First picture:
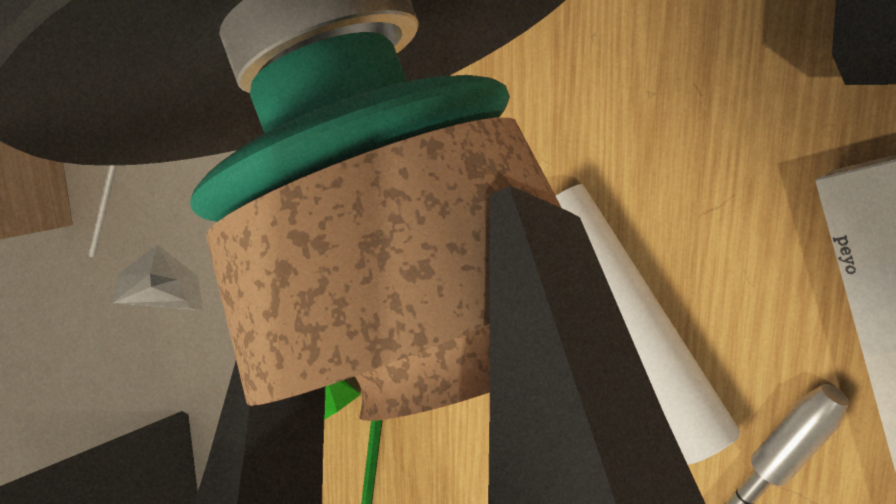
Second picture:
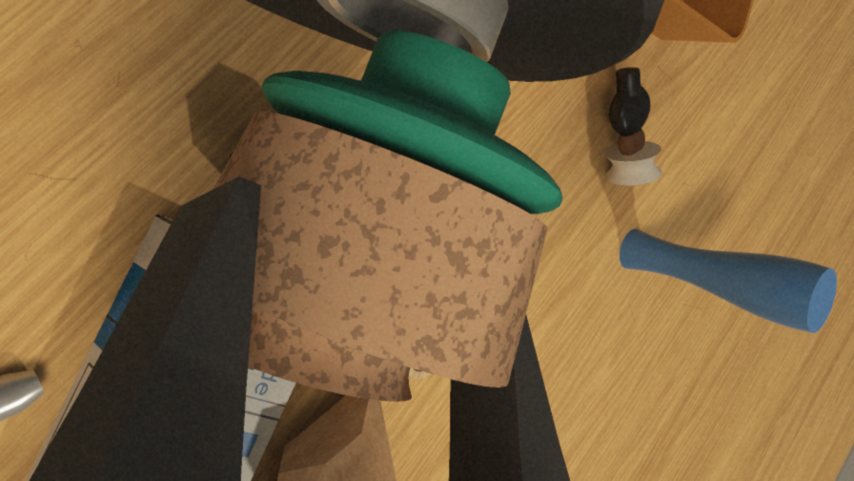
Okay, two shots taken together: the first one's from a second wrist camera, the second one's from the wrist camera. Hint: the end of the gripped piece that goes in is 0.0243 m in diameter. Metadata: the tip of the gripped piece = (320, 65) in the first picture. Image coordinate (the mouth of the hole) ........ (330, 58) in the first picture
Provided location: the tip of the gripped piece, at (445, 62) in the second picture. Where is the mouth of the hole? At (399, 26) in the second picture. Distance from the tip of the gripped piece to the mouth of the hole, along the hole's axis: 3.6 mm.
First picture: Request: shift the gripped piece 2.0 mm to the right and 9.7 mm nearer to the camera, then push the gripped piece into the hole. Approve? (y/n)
No. That move goes the wrong way. Shift the gripped piece 2.0 mm to the right and 9.7 mm further from the camera. Then push it straight in.
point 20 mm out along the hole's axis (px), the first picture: (370, 165)
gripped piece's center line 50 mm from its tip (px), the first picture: (431, 355)
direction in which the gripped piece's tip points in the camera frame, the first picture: [-0.36, -0.93, 0.01]
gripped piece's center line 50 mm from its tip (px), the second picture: (337, 339)
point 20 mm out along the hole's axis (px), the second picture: (358, 134)
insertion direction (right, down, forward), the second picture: [0.35, -0.94, 0.03]
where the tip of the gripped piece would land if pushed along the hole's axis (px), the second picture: (453, 43)
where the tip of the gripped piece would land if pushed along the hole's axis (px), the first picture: (312, 44)
